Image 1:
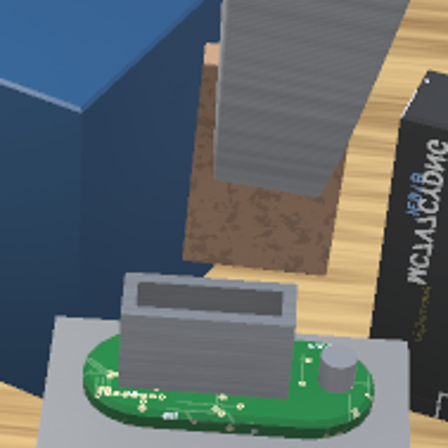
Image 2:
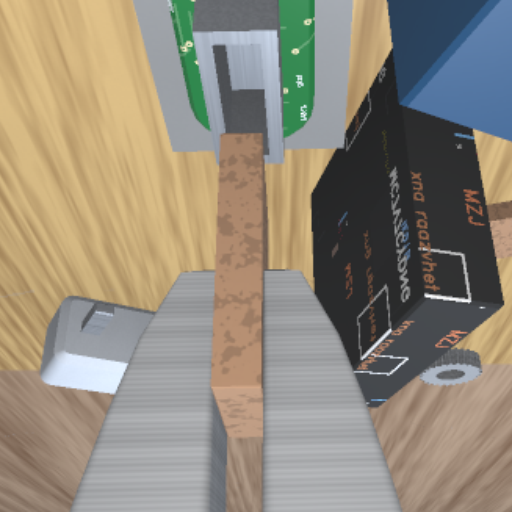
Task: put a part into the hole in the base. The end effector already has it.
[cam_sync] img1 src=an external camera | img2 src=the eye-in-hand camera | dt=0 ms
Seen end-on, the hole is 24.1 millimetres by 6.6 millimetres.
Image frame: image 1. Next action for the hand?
Swing the part's tail end 2° left, pivoting on its tip. Shift the part 7 mm left. Then slide it straight in.
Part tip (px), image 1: x=254, y=258
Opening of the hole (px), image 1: x=209, y=298
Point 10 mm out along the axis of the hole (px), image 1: x=213, y=249
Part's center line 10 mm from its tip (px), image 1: x=262, y=207
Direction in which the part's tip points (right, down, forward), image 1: [-0.07, 0.65, 0.75]
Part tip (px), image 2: x=246, y=180
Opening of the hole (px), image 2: x=243, y=105
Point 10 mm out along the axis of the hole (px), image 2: x=242, y=158
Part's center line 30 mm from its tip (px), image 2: x=243, y=369
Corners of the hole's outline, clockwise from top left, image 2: x=211, y=45, x=260, y=44, x=269, y=155, x=229, y=156
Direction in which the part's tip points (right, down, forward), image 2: [-0.03, -0.89, 0.46]
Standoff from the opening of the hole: 9 mm
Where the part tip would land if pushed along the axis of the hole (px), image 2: x=247, y=135
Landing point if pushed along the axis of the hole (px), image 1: x=251, y=301
